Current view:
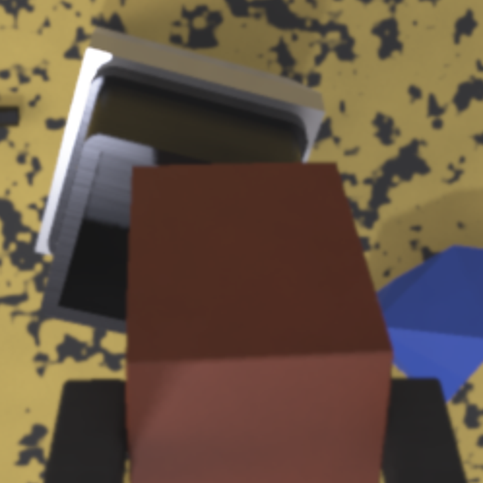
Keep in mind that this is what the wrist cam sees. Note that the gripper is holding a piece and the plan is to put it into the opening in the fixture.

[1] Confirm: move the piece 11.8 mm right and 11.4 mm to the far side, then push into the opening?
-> No. That move goes the wrong way. Swing the piece's rear end 4 degrees left, pivoting on its leading end. Twist it 16 degrees clockwise, as seen from its rear end. Shift the piece 11.8 mm left and 11.4 mm to the far side. Then slide it straight in.
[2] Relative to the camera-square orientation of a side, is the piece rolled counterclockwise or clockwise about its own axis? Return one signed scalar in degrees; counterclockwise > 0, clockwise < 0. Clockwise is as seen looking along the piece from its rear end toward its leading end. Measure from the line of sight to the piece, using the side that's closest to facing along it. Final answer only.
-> -6
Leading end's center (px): [233, 247]
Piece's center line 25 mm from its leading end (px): [243, 337]
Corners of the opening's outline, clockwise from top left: [100, 150], [288, 197], [233, 345], [57, 306]
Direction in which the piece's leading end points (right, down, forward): [-0.11, -0.45, 0.89]
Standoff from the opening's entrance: 14.6 mm
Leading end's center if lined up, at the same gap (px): [167, 297]
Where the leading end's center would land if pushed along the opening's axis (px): [232, 205]
